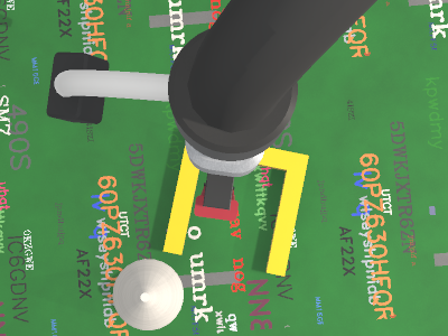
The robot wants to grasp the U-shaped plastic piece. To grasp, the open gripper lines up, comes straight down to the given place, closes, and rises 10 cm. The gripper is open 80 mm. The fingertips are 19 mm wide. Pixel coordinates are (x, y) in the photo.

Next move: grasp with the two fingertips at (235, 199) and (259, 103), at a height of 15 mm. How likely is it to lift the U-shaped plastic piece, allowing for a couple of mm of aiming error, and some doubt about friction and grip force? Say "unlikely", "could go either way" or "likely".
could go either way
